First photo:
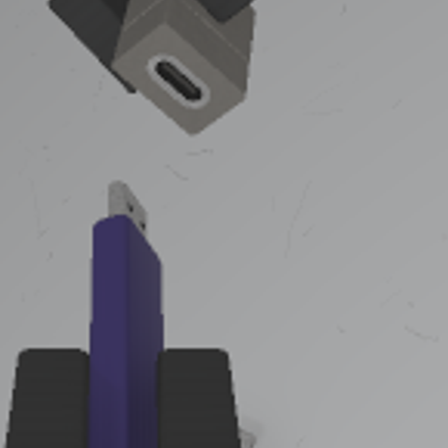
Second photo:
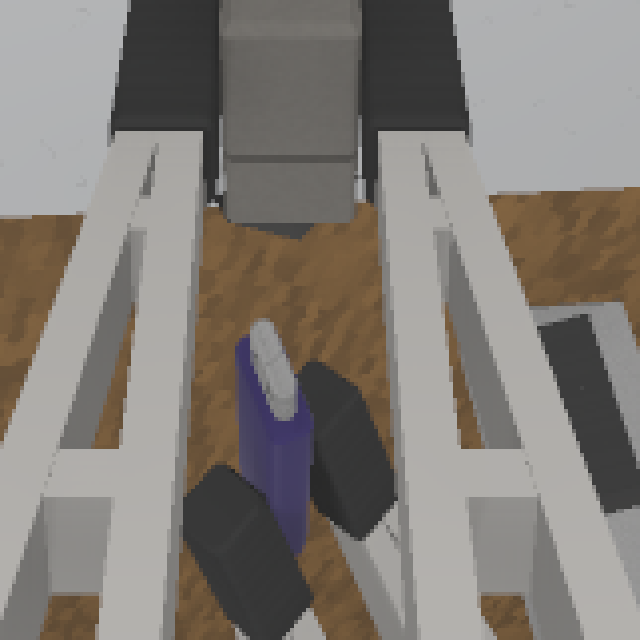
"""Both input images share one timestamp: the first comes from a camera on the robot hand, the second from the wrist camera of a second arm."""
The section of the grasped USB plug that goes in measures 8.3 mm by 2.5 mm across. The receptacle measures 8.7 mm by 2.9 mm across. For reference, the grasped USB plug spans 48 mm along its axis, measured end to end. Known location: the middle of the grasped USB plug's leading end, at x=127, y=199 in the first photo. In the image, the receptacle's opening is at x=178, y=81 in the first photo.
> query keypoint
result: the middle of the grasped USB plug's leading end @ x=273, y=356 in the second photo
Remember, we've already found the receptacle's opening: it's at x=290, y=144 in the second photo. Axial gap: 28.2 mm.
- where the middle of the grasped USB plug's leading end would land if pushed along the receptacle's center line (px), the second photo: x=272, y=172
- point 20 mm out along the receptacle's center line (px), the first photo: x=162, y=167

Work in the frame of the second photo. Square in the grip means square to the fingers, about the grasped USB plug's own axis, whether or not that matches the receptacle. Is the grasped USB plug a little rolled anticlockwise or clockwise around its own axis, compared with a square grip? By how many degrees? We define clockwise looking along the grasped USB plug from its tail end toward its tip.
anticlockwise, 25°

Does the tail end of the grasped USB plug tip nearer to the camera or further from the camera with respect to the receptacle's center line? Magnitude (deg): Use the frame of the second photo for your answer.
further, 12°
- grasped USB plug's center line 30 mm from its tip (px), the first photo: x=127, y=404
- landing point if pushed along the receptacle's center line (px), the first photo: x=155, y=74

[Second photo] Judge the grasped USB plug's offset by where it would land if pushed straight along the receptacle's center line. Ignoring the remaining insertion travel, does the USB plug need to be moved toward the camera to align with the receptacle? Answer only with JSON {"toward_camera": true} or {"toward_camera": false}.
{"toward_camera": false}

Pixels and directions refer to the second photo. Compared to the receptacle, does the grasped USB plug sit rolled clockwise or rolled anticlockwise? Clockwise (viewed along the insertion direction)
clockwise
